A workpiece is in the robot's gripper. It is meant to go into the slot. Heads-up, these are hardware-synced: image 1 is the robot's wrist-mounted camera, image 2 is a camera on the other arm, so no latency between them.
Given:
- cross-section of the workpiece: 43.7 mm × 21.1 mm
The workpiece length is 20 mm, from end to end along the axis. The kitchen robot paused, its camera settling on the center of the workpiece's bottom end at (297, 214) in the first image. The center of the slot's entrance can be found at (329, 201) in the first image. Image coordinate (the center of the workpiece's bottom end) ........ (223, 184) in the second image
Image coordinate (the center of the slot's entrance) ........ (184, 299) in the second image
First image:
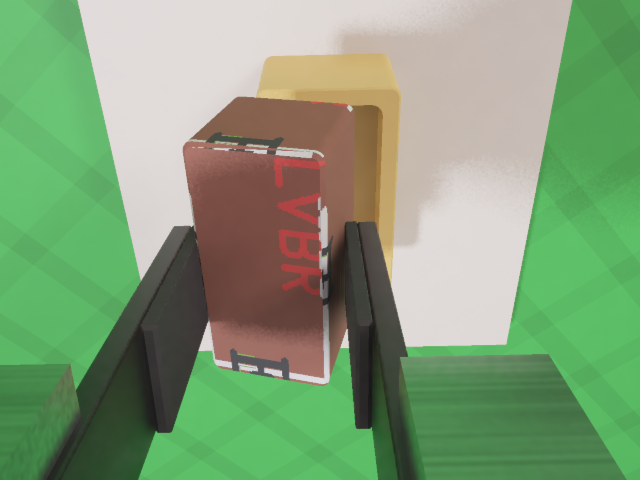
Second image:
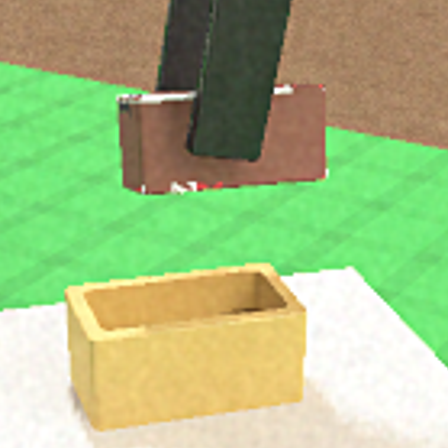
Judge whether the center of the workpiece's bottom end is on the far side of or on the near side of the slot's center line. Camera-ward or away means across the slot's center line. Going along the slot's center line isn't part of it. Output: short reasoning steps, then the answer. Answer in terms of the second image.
The second image: leading end at (223, 184), slot at (184, 299)
The first image: leading end at (297, 214), slot at (329, 201)
Let g be the gap along the axis, d the offset away from the second image's camera, and s the offset to the right in the second image
s ≈ 9.0 mm
In the second image it looks 25.9 mm out along the axis: 0.91 g + 0.42 d - 0.01 s = 25.9
In the first image it looks -6.0 mm across the axis (right is positive): -0.95 d + 0.31 s = -6.0
Solving: g = 24.3 mm, d = 9.3 mm
So: Far side

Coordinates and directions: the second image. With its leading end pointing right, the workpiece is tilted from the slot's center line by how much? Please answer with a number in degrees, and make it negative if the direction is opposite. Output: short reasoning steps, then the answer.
Leading end at (223, 184)
10 mm back along its center line: (221, 138)
If it were straight, that would be at (224, 140)
The difference has a component of 2.5 px left
At about 4.4 px/mm, that's 2.5 / 4.4 = 0.6 mm
Its rear end leans asin(0.6 / 10) = 3° that way, so its leading end points right
So: 3

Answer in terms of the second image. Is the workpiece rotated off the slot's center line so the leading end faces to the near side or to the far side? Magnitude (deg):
Near side, 15°

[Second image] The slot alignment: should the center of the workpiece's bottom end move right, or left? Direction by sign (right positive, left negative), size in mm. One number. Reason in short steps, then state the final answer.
Leading end at (223, 184), slot at (184, 299)
Gap along the axis ≈ 24.3 mm
Pushed straight in, it lands at (222, 282)
Its miss has a component of 37.7 px right
Scale that way ≈ 4.18 px/mm
Offset = 37.7 / 4.18 = 9.0 mm
So: -9.0
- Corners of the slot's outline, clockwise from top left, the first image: (273, 107), (383, 104), (376, 280), (285, 282)
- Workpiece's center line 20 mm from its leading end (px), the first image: (261, 276)
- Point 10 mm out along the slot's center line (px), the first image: (330, 224)
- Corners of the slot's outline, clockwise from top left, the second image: (80, 291), (259, 269), (290, 307), (101, 331)
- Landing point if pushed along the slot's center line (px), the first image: (300, 156)
